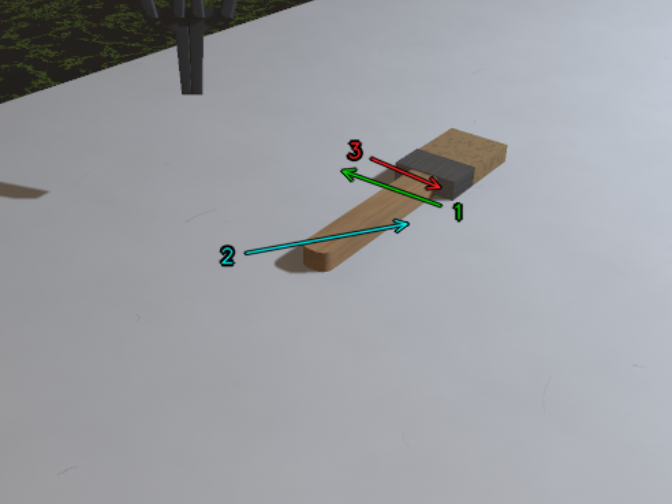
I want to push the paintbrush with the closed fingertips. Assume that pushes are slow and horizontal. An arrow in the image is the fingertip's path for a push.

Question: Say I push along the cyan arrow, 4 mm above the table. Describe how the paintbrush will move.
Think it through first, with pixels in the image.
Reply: The push goes from (246, 253) to (406, 224).
In the image, it goes mostly right.
The center of mass is at (420, 184).
The push's line passes below the center of mass.
Pushing right, below the center of mass, turns it counterclockwise.
Answer: It slides, and turns counterclockwise by about 20° (seen from above).
